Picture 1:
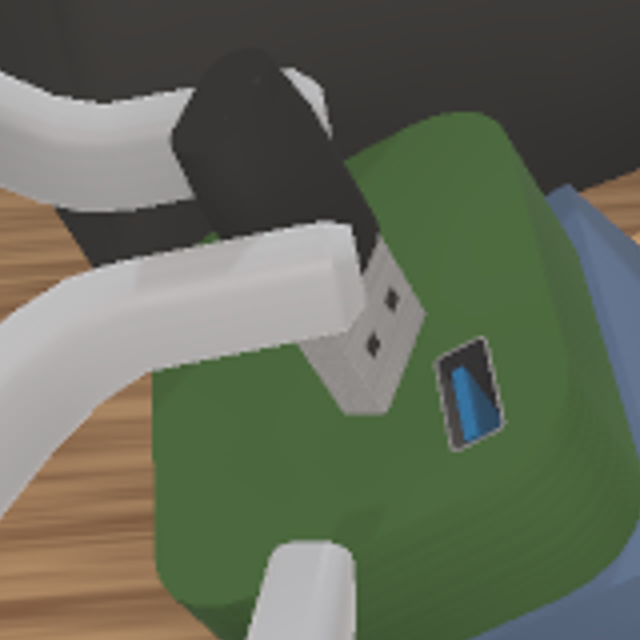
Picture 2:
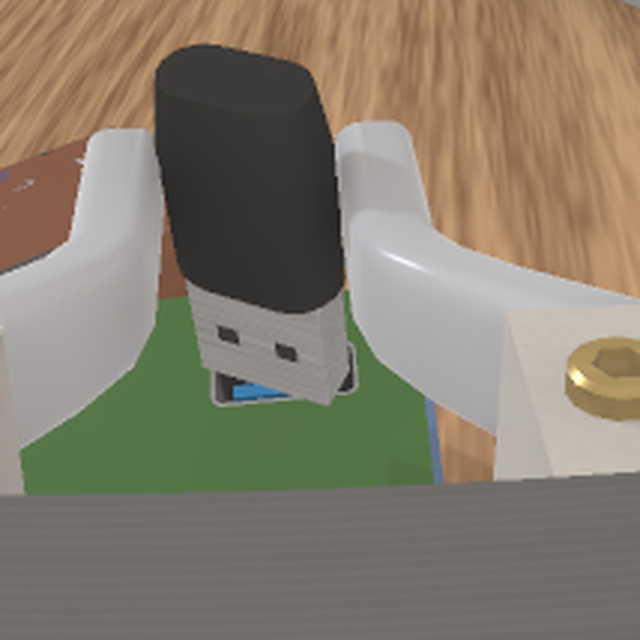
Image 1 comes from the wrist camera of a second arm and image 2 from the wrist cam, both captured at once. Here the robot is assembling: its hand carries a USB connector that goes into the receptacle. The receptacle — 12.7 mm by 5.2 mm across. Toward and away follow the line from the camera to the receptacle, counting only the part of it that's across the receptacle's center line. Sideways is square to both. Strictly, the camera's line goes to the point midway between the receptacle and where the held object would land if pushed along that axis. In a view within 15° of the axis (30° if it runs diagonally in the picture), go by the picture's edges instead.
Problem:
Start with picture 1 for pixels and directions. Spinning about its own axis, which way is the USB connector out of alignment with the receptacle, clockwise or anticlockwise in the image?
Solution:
It's out clockwise.
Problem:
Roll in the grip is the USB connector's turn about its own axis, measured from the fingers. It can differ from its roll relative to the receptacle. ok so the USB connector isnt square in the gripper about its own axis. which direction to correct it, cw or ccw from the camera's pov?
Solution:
ccw
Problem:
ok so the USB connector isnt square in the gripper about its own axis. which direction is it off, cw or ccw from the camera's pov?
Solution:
cw
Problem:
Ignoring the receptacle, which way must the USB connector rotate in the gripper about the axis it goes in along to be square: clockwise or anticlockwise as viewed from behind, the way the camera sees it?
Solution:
anticlockwise
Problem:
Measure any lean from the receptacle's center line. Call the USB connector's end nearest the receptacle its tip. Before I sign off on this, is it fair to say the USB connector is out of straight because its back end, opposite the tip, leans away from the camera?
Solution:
No
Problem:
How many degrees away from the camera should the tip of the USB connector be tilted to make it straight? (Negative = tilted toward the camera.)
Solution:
-3°
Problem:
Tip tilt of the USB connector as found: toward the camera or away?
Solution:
As found, the tip is tilted 3° away from the camera.
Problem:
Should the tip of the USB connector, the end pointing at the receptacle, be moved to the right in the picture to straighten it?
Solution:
Yes
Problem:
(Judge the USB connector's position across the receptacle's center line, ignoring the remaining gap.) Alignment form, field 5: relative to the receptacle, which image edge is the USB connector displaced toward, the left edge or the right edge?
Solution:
Left edge
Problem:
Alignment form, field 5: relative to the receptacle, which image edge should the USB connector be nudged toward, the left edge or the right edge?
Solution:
Right edge
